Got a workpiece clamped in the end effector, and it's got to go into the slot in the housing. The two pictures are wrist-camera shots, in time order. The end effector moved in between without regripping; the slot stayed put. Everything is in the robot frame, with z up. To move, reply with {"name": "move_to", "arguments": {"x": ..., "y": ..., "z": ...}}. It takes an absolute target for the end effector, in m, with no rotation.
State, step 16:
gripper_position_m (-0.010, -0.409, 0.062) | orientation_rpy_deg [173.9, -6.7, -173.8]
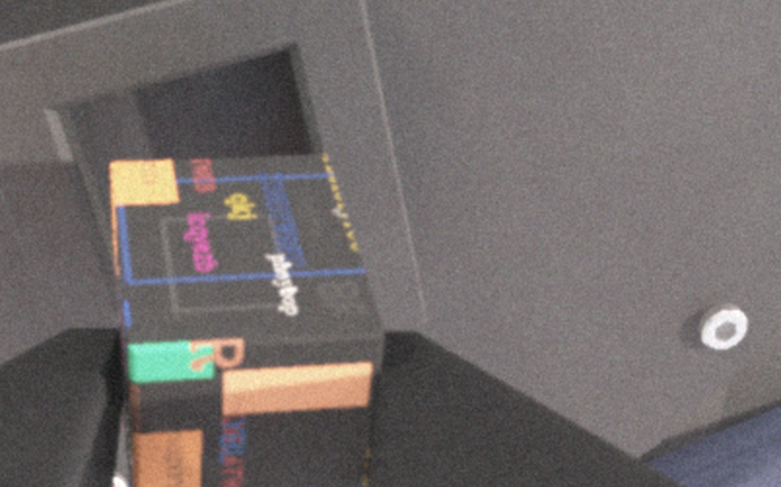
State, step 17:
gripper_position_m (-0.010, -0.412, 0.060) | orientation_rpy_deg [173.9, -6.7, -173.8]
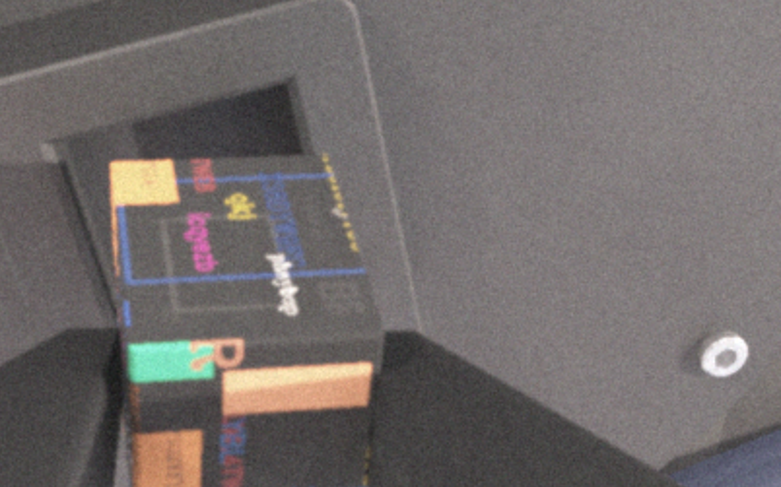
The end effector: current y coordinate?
-0.412
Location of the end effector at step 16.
(-0.010, -0.409, 0.062)
